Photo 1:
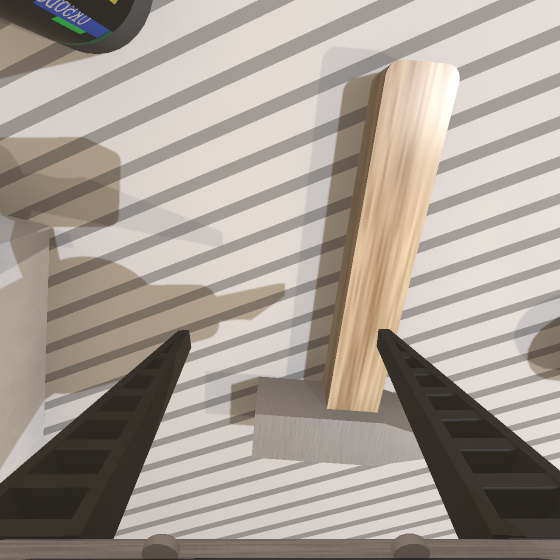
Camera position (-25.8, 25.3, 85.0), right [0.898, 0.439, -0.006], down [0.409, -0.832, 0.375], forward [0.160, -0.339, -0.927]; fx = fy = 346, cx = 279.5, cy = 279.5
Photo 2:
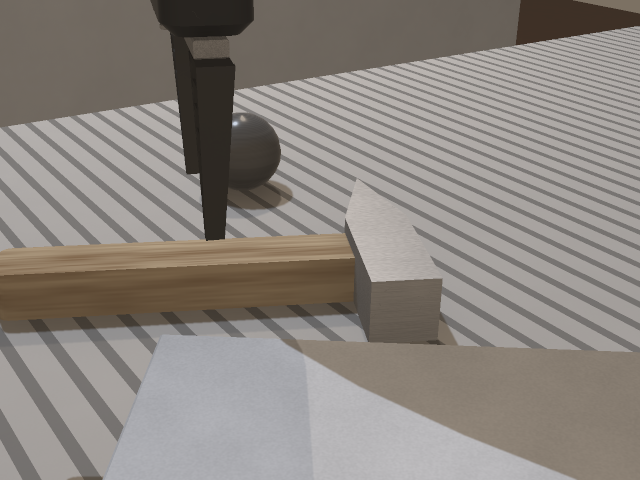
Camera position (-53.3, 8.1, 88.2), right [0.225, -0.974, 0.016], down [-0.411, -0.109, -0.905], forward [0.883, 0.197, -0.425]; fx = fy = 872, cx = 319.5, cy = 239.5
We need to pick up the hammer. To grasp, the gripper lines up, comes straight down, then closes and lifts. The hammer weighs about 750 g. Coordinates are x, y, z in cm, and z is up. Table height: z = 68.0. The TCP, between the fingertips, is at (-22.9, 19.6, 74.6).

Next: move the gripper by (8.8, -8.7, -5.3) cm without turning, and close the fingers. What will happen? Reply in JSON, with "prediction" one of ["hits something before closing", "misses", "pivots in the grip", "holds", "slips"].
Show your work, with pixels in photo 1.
Open fingertips: (296, 456) and (401, 456)
Their height above the table: 1.3 cm
Way in: clear.
Between the pads: nothing. They close 1.0 cm to the side of it.
Answer: {"prediction": "misses"}

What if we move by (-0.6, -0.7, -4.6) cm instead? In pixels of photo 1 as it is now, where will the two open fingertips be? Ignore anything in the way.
(197, 294) and (333, 293)
